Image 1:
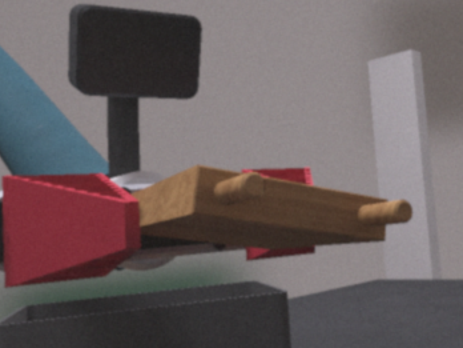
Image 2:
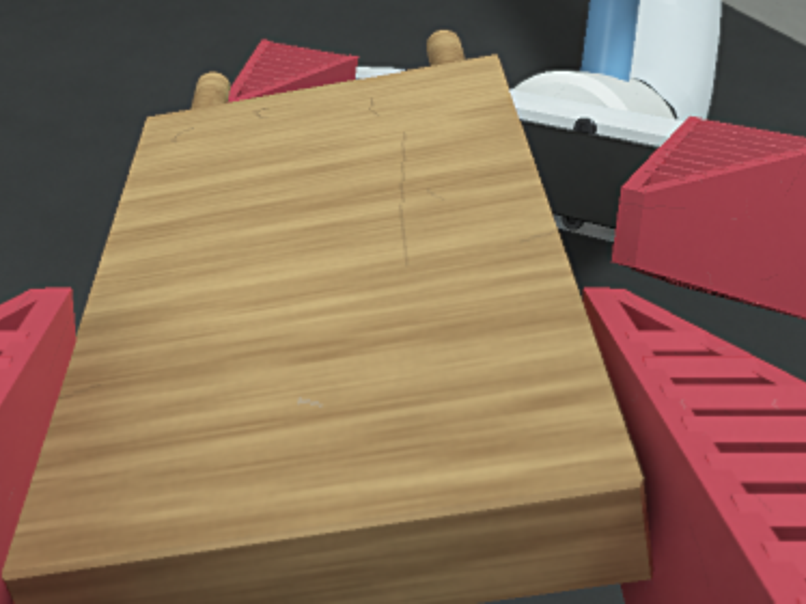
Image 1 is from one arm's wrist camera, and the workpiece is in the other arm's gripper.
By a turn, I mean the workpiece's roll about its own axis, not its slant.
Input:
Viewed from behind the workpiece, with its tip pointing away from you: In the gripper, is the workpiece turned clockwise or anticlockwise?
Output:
anticlockwise
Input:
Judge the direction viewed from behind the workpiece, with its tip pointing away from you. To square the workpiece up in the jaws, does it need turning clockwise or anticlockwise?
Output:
clockwise
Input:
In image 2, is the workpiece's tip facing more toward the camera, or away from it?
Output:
away
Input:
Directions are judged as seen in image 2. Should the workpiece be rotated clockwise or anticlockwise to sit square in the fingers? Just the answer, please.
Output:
clockwise
